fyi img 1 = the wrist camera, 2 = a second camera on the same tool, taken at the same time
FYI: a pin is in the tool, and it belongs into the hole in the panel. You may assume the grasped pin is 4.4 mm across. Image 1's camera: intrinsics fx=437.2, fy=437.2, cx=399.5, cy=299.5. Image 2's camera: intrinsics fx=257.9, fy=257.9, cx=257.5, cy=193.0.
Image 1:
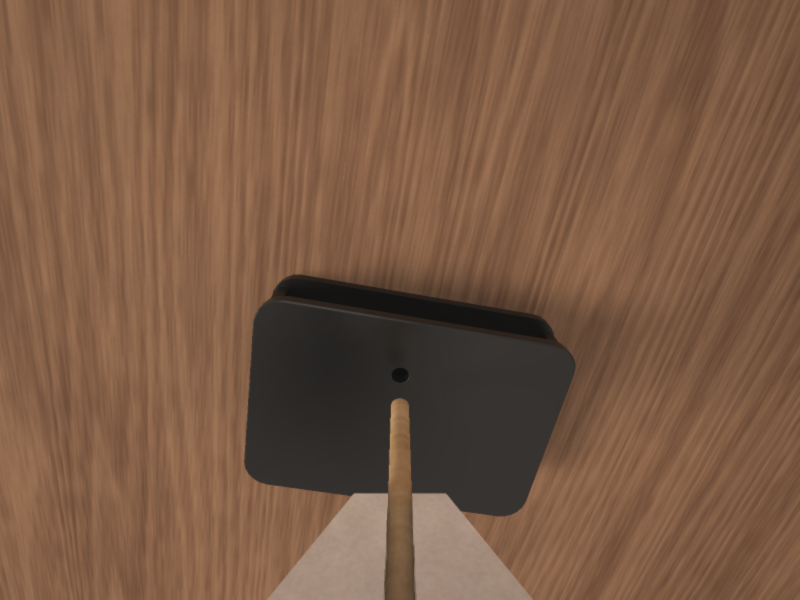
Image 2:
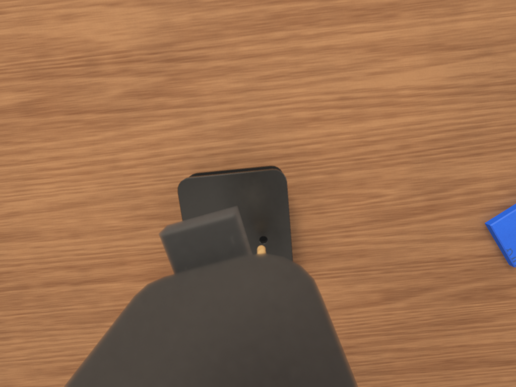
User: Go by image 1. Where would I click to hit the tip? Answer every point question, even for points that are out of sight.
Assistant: (400, 404)

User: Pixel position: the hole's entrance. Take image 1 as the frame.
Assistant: (400, 375)

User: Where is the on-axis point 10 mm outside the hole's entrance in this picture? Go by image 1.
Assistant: (400, 396)

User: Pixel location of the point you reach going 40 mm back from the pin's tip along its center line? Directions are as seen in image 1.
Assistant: (400, 550)

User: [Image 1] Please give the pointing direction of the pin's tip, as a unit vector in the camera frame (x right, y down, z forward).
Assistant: [0.00, -0.37, 0.93]

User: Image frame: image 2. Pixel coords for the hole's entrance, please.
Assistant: (263, 240)

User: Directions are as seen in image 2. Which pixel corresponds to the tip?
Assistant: (261, 248)

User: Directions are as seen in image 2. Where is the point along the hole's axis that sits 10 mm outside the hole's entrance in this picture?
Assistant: (263, 247)

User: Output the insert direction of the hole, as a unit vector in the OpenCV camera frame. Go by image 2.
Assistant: [0.00, -0.21, 0.98]

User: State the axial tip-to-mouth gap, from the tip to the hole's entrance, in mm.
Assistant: 11.5 mm

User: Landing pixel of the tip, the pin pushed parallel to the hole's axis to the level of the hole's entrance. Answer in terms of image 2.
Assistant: (261, 240)

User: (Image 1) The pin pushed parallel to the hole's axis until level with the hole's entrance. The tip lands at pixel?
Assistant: (400, 380)

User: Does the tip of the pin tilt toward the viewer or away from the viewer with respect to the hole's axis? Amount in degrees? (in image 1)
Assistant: 0.0°

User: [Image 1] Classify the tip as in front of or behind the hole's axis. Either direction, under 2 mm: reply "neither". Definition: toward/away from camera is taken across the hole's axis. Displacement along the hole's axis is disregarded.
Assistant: neither

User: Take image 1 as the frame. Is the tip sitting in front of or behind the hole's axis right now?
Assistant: Behind
